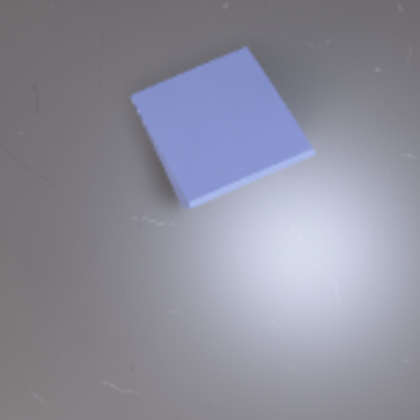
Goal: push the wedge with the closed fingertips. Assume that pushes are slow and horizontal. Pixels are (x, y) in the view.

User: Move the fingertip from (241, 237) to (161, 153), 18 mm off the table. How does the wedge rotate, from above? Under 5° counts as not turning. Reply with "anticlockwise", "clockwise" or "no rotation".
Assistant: clockwise
